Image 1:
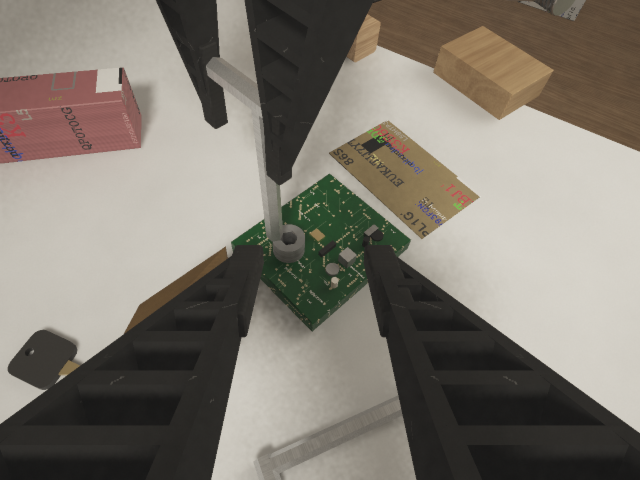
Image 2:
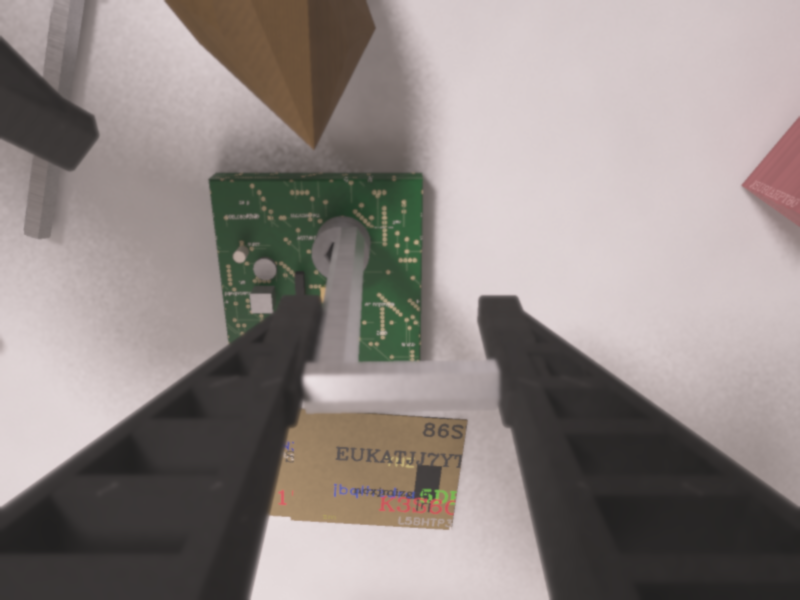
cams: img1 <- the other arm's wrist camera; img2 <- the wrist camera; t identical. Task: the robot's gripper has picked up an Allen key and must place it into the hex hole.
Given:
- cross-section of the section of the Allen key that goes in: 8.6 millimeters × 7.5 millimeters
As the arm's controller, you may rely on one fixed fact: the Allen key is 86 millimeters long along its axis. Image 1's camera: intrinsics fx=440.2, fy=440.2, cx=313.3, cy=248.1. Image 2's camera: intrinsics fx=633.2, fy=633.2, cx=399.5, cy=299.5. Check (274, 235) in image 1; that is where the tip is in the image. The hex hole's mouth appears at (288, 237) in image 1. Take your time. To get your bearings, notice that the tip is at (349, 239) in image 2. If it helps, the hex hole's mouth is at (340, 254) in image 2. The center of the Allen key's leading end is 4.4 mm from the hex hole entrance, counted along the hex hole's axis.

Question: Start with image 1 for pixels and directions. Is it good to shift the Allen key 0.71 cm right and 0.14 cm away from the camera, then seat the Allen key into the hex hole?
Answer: Yes. It's already straight, so go ahead.
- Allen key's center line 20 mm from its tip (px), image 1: (272, 211)
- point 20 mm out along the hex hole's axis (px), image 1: (288, 214)
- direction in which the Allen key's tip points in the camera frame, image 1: [-0.02, 0.56, 0.83]
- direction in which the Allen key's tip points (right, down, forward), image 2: [-0.03, -0.40, 0.91]
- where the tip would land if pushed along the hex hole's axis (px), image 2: (351, 234)
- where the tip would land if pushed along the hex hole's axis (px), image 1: (275, 240)

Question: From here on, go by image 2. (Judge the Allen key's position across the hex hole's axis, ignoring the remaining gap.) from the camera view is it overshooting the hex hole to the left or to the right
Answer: to the right
